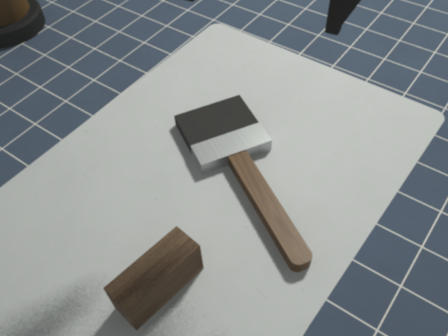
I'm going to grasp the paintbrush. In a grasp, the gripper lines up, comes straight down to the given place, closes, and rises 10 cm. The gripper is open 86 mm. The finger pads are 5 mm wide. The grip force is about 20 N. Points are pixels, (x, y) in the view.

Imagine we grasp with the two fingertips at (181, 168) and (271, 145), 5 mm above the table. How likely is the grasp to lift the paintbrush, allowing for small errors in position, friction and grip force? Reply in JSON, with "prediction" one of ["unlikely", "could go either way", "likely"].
{"prediction": "could go either way"}
